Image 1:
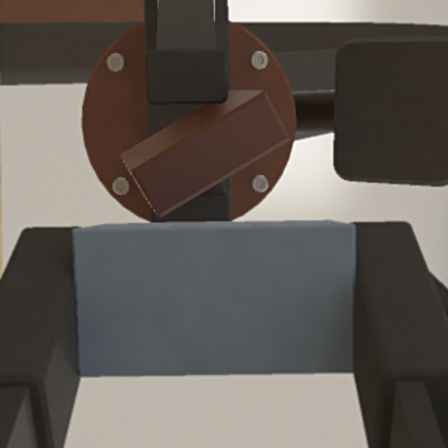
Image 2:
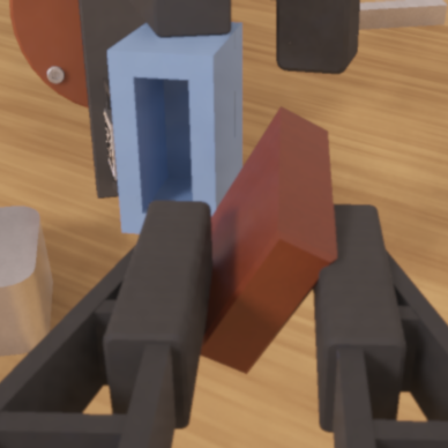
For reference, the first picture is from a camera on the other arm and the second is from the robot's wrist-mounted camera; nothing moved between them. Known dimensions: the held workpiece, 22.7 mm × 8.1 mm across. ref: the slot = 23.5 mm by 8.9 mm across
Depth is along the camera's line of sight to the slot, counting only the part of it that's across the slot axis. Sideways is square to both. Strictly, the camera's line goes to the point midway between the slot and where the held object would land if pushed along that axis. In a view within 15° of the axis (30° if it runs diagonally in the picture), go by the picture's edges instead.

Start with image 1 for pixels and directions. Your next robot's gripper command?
Swing the held workpiece's tail end 10.2 degrees right and 6.9 degrees toward the bottom of the picture, pivoting on its leading end. Twist it 29.3 degrees counterclockwise, as seen from its tail end. Shift the held workpiece 1.1 mm right and 17.8 mm toward the bottom of the picture. Then slide it straight in.
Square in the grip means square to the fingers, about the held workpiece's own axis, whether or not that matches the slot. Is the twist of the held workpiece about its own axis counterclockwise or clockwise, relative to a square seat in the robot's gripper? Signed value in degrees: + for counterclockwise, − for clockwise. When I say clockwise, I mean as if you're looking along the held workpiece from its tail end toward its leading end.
-28.8
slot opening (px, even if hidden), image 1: (219, 281)
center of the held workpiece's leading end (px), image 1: (212, 155)
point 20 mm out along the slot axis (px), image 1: (221, 270)
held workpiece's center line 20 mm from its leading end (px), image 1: (194, 146)
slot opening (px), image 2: (164, 149)
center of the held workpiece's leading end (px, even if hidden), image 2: (267, 173)
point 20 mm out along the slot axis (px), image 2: (127, 196)
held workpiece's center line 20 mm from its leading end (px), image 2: (263, 250)
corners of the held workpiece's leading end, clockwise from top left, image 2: (282, 109), (322, 130), (253, 231), (216, 214)
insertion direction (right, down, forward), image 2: [0.14, -0.47, 0.87]
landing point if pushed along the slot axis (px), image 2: (272, 161)
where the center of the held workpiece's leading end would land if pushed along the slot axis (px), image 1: (211, 153)
